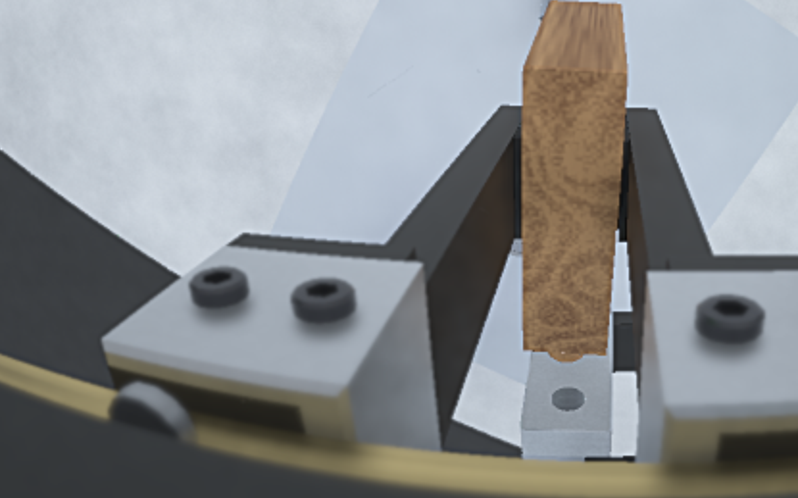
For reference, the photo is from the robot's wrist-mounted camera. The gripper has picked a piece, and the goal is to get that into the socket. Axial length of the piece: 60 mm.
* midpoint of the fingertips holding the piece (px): (577, 149)
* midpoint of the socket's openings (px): (570, 360)
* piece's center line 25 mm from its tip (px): (573, 208)
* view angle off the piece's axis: 51°
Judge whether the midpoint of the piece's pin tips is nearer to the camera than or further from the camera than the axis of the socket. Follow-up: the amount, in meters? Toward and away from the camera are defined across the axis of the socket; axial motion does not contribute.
0.0074 m nearer
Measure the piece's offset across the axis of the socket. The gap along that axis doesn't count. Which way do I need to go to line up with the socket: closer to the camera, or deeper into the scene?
Deeper into the scene.
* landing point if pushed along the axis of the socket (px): (570, 382)
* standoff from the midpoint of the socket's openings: 0.0208 m
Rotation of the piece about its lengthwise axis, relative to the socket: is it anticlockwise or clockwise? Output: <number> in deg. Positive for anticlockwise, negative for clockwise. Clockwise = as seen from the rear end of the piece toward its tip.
0
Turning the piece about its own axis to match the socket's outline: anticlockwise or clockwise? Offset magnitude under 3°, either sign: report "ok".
ok
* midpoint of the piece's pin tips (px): (569, 311)
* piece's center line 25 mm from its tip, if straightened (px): (569, 207)
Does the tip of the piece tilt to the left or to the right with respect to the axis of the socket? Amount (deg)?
2° left
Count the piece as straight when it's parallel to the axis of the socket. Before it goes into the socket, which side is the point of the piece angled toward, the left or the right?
It's angled toward the left.
